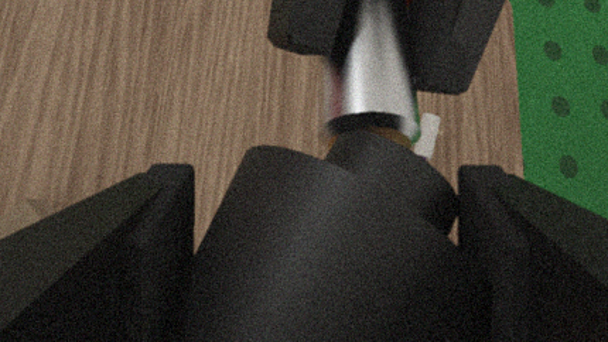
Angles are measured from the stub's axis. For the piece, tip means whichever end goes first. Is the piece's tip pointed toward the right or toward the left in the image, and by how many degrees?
Toward the right, 30°
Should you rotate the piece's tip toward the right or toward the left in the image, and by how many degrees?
Toward the left, 30°
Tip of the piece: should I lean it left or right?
Left.
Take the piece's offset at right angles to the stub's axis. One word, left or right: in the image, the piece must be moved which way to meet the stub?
left
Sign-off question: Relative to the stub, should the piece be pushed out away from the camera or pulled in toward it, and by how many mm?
Out away from the camera, 2.7 mm
